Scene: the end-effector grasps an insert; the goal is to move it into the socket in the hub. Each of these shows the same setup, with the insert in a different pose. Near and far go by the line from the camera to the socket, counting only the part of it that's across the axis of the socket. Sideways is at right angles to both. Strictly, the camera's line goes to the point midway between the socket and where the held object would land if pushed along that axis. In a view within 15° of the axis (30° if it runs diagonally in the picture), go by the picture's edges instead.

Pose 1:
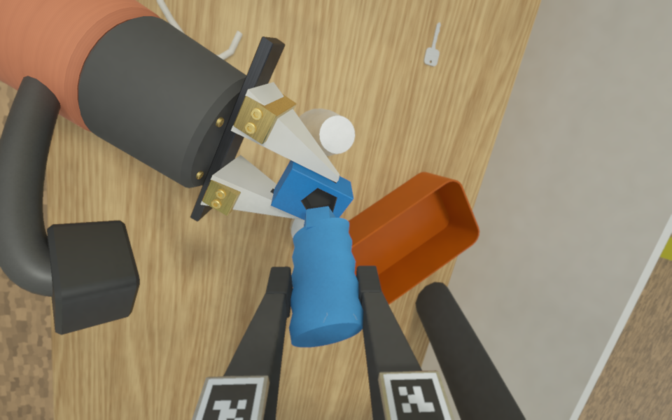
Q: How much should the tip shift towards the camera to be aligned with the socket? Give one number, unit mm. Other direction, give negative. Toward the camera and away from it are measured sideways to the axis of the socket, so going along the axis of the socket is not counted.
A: 2
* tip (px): (319, 218)
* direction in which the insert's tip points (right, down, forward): [-0.08, -0.67, 0.73]

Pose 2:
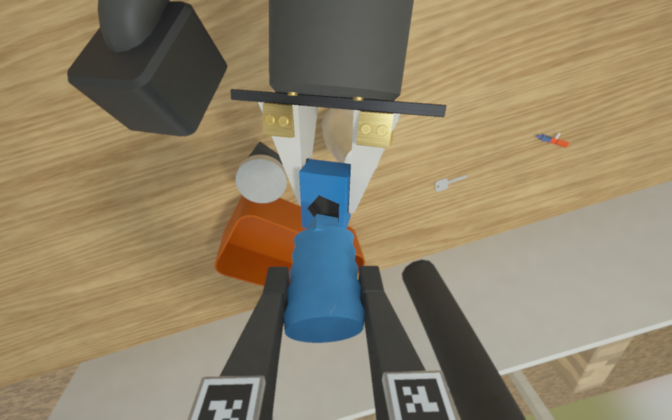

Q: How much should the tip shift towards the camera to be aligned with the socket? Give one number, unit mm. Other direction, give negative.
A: 1

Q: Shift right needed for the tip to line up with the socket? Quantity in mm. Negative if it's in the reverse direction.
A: -4
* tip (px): (323, 227)
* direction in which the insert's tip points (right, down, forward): [-0.04, -0.54, 0.84]

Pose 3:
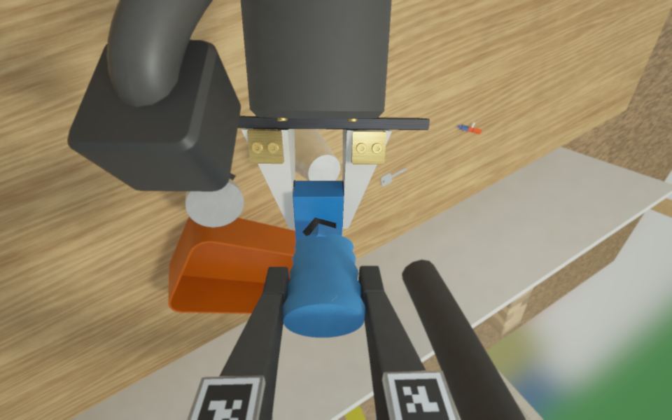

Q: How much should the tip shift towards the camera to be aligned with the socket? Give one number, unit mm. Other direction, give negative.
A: 1

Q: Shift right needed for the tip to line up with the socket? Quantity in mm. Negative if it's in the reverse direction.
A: -2
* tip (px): (324, 238)
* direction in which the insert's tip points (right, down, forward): [-0.04, -0.38, 0.93]

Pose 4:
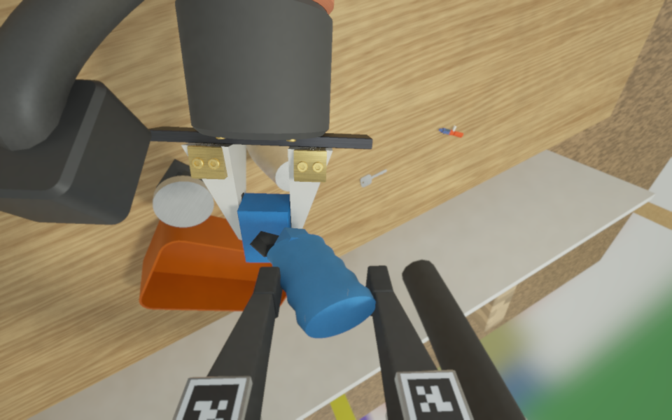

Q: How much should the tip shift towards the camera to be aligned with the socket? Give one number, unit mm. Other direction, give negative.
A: -12

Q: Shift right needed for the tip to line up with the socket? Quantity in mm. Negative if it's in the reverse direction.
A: -12
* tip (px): (290, 240)
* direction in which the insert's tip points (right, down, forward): [-0.43, -0.35, 0.83]

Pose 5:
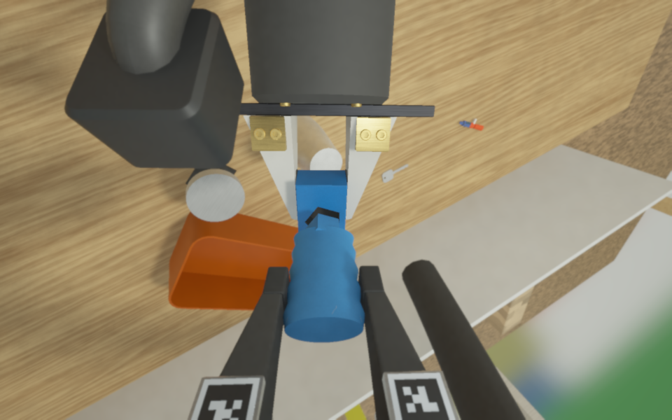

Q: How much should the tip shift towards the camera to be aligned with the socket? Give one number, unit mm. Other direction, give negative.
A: 0

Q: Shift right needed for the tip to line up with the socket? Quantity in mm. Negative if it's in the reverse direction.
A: 0
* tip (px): (323, 227)
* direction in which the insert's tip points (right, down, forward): [-0.04, -0.54, 0.84]

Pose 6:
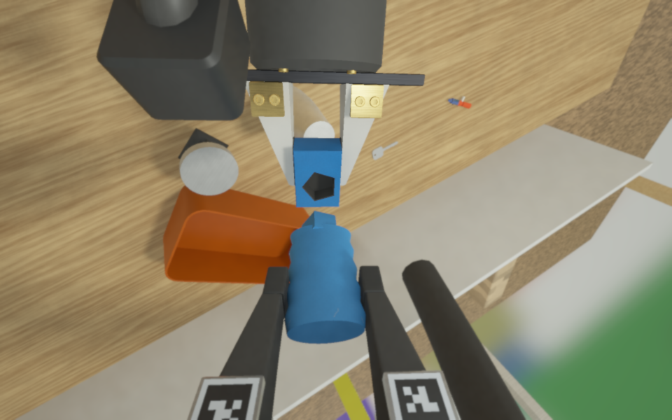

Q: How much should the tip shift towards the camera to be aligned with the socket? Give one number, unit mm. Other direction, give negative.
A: 8

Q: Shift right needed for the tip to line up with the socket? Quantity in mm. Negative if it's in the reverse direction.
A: 1
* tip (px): (320, 223)
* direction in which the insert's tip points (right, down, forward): [-0.08, -0.59, 0.80]

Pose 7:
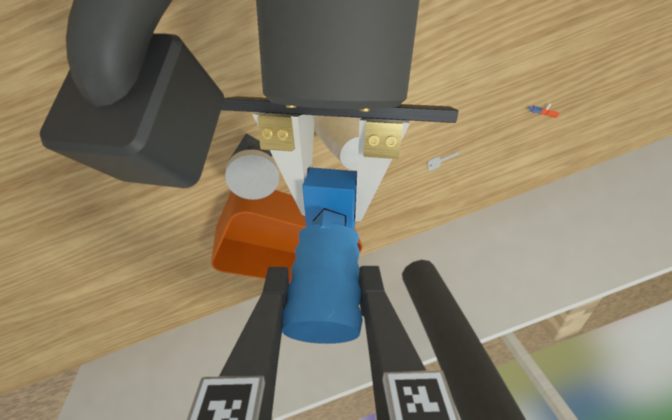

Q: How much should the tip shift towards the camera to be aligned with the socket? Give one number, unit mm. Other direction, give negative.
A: -3
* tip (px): (329, 223)
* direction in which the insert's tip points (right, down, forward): [0.03, -0.60, 0.80]

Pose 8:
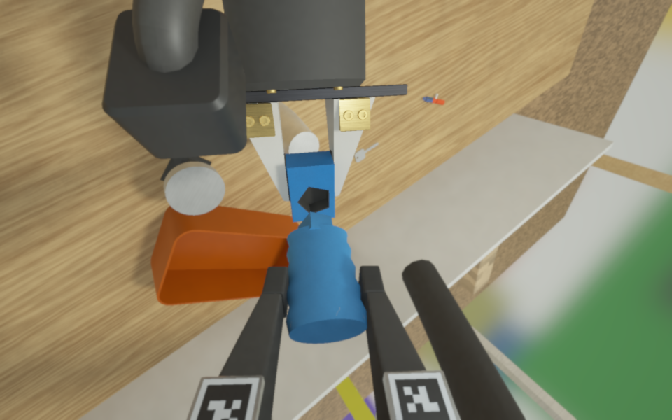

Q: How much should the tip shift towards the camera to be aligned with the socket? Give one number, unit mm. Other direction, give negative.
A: 1

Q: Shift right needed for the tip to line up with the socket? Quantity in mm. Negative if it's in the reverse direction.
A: 2
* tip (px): (316, 224)
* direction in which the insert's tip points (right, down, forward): [-0.13, -0.58, 0.80]
